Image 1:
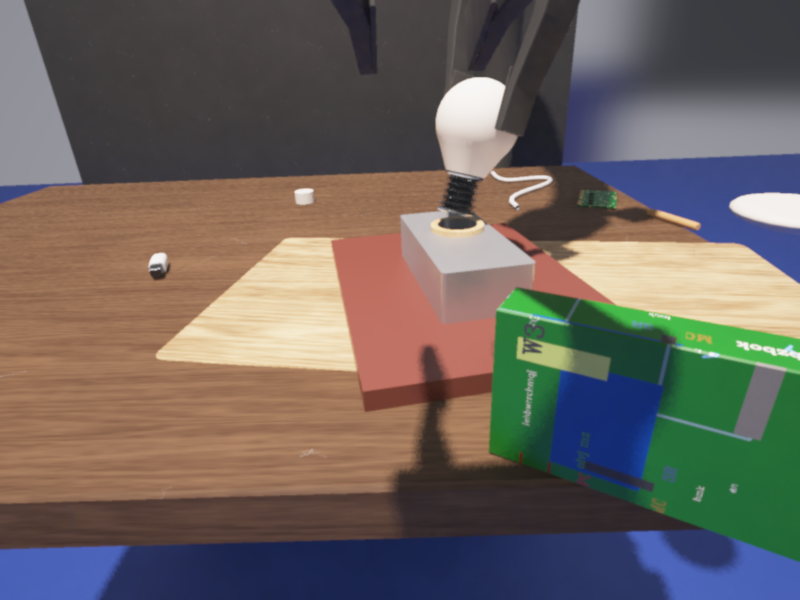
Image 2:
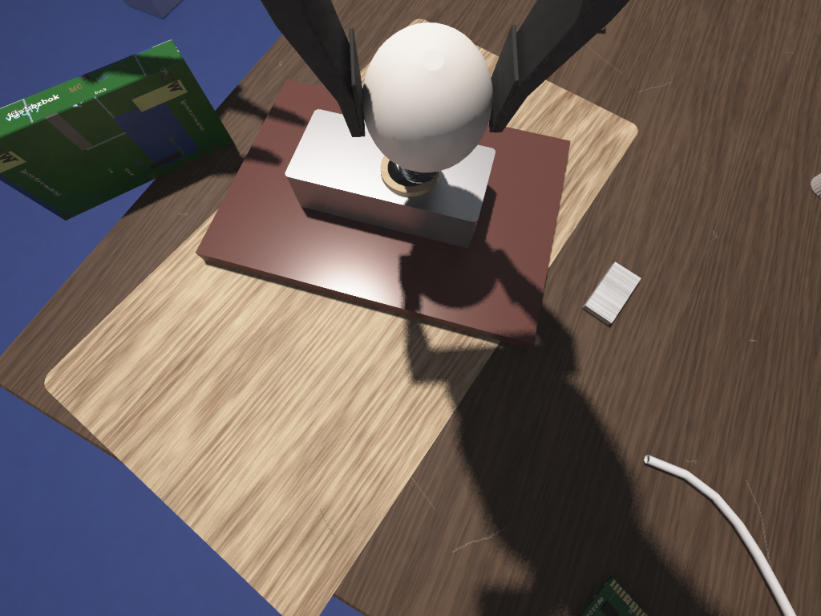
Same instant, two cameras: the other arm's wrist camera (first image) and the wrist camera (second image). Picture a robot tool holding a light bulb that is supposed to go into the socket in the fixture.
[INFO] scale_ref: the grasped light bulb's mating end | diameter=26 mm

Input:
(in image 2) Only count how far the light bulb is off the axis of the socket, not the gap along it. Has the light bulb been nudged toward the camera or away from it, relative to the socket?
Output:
Toward it
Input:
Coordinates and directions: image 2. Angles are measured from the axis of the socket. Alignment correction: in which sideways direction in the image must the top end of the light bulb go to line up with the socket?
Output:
Left
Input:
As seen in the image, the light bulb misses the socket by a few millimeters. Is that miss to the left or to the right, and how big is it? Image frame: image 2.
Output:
To the right, 5.0 mm
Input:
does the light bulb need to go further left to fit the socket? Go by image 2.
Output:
yes
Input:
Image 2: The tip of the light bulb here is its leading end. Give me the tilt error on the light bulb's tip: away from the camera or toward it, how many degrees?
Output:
Away from the camera, 17°
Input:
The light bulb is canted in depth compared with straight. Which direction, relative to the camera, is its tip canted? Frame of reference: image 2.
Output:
Away from the camera
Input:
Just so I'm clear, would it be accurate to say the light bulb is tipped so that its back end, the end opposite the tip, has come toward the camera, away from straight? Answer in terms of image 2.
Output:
Yes
